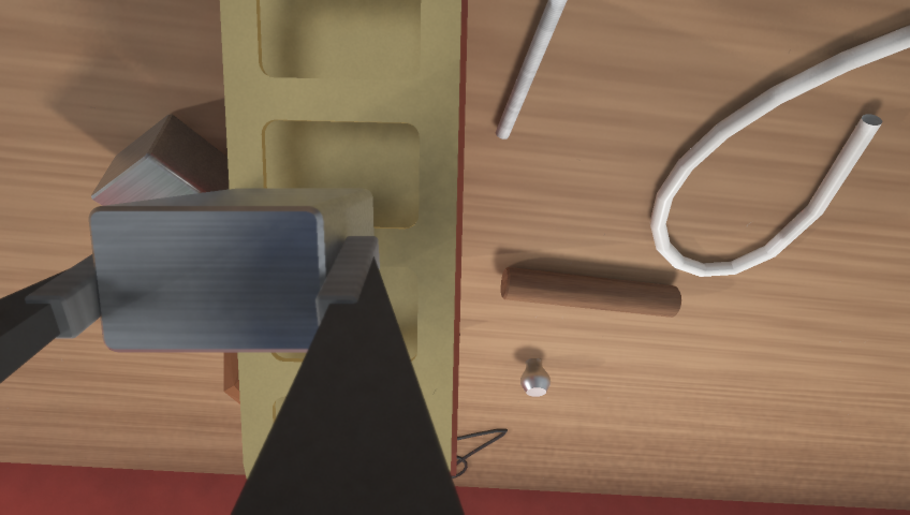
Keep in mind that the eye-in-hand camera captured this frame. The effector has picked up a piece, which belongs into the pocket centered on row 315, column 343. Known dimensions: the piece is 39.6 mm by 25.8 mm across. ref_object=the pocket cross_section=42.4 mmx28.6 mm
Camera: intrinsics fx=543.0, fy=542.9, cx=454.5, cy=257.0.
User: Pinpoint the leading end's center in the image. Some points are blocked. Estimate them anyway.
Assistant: (302, 235)
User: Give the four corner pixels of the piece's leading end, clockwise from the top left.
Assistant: (230, 191), (370, 191), (372, 278), (236, 278)
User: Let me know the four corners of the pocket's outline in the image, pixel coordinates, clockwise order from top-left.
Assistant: (266, 264), (418, 267), (417, 364), (270, 361)
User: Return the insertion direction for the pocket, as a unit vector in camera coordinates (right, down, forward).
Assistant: [0.00, -0.18, 0.98]
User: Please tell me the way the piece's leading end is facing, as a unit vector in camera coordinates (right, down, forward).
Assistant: [0.00, -0.18, 0.98]
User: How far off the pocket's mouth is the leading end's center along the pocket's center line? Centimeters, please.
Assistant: 0.12 cm
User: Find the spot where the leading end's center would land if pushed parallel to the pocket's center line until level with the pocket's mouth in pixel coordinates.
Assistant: (303, 234)
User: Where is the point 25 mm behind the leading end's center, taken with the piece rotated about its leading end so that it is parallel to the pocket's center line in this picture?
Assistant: (272, 250)
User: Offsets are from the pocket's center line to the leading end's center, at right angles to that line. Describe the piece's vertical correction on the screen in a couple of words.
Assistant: Move it down
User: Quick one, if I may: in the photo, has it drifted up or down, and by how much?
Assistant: Up, 23.0 mm
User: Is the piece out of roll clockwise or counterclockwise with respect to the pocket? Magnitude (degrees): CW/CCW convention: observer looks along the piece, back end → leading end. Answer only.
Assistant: 1° counterclockwise
